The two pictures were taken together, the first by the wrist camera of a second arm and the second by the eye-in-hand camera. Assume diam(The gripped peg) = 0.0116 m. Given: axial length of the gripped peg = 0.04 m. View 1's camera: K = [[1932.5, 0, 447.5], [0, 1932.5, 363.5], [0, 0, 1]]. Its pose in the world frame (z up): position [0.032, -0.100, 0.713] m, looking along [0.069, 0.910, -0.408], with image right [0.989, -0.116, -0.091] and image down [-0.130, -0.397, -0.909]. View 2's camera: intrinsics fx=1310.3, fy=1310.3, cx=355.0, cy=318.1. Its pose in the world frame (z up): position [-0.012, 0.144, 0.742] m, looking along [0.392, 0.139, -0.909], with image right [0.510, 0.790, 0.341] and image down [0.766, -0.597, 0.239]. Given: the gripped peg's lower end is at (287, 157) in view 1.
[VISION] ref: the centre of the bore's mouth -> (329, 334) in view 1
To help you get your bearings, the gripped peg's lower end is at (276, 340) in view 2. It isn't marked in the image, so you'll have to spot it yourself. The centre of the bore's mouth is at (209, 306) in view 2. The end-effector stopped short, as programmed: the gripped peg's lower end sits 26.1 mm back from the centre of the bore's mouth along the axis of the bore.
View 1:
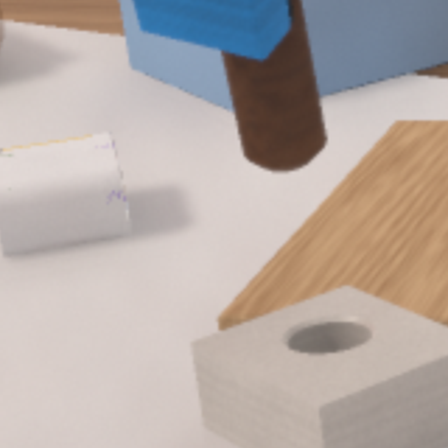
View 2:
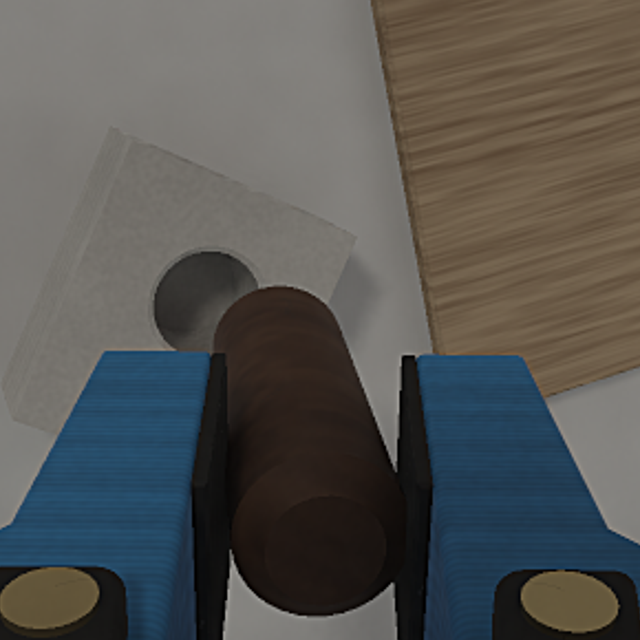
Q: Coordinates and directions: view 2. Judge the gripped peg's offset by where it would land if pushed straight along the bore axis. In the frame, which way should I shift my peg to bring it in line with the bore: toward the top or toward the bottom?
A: bottom
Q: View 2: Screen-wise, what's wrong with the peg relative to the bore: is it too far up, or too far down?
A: It's too far up on the screen.
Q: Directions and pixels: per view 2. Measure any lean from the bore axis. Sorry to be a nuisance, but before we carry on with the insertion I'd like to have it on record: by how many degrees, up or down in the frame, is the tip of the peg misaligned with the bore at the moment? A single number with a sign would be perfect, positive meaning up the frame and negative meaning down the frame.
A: +3.7°
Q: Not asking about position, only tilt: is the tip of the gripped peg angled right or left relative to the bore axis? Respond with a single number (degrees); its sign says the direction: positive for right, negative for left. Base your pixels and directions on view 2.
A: +12.1
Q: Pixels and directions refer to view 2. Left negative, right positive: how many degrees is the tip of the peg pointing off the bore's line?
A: 12.1°
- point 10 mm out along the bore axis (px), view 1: (321, 268)
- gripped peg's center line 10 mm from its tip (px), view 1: (274, 93)
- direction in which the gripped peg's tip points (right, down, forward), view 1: [0.12, 0.79, 0.59]
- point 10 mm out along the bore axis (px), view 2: (232, 329)
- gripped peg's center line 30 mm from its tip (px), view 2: (310, 484)
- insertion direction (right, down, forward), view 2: [-0.34, -0.24, 0.91]
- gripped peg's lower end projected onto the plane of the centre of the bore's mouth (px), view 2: (207, 279)
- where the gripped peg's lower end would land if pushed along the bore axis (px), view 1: (310, 332)
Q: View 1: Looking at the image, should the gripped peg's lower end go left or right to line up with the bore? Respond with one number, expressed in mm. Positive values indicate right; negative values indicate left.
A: +2.6
